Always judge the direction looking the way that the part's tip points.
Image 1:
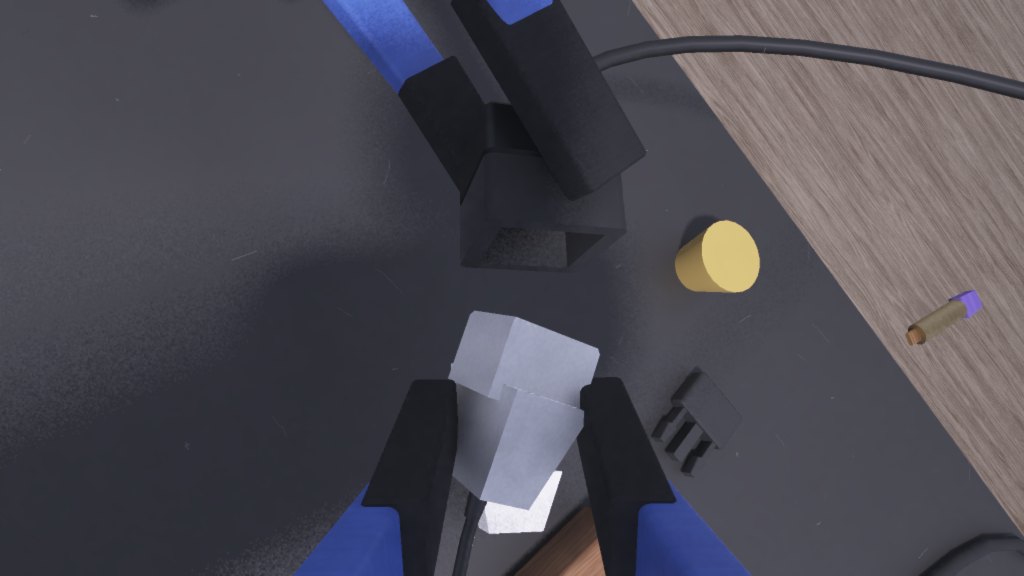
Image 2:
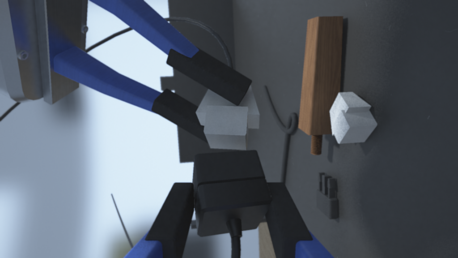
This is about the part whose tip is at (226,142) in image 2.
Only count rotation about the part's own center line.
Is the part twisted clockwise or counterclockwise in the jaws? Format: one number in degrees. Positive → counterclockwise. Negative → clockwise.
-29
